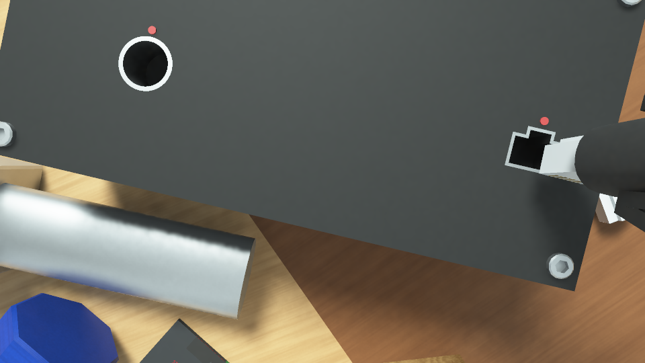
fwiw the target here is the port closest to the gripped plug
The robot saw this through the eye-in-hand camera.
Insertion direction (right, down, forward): [0.02, -0.04, 1.00]
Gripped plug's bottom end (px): [565, 165]
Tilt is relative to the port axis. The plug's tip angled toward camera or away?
toward
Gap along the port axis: 8.9 mm
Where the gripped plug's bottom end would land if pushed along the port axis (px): [547, 165]
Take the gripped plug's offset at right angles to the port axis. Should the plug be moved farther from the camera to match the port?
No
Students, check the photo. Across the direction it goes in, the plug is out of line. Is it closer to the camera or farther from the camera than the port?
Farther
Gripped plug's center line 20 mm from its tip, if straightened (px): [616, 165]
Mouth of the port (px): [535, 154]
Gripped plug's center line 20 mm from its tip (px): [629, 160]
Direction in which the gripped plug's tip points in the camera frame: [-0.09, 0.01, 1.00]
